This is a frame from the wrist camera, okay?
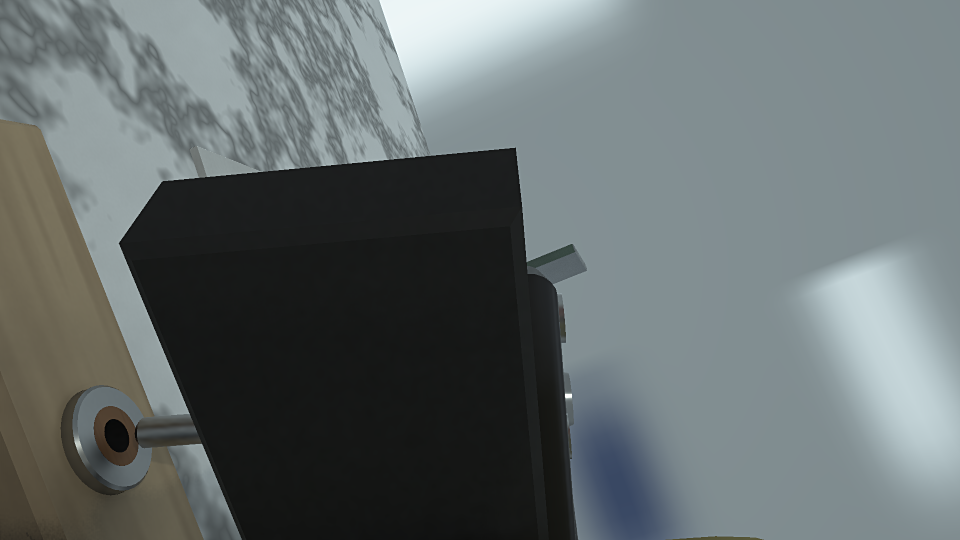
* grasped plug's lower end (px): [139, 433]
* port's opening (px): [116, 435]
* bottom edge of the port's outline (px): [123, 452]
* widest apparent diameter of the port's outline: 35 px
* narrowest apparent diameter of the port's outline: 23 px
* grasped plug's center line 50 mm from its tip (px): [518, 402]
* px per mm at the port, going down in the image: 7.6
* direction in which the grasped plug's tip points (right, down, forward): [-1.00, 0.09, 0.05]
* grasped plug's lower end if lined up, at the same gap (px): [135, 428]
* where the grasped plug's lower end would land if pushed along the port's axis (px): [121, 440]
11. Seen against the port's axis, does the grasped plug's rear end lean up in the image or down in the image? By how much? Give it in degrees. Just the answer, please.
down, 17 degrees
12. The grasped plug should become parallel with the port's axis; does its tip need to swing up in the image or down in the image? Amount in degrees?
down, 17 degrees
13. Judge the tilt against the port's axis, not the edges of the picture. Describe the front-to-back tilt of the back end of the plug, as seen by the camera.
Leaning away from the camera
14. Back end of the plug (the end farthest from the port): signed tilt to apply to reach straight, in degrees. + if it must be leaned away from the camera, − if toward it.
-8°
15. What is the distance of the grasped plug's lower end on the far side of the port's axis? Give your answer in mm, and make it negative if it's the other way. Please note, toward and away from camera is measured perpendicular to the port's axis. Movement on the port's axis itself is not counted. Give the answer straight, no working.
0.5
